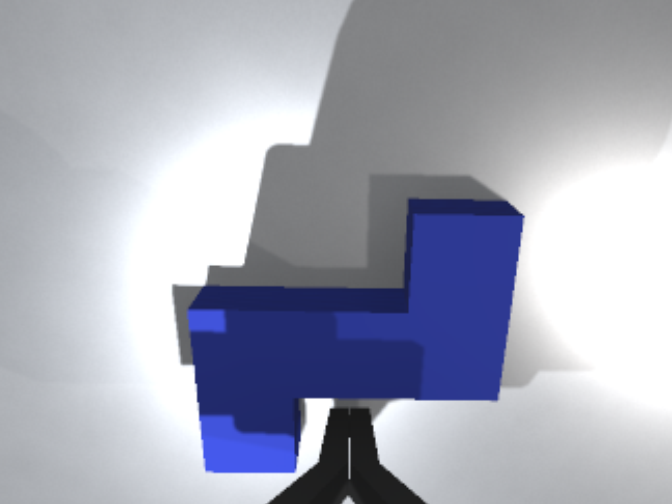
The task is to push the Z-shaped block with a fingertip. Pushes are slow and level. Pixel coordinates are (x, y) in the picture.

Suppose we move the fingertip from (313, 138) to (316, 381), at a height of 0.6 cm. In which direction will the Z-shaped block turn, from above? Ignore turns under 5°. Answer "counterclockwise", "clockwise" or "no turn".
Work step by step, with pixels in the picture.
In the picture, it goes mostly down.
The center of mass is at (349, 342).
The push's line passes left of the center of mass.
Pushing down, left of the center of mass, turns it counterclockwise.
Answer: counterclockwise
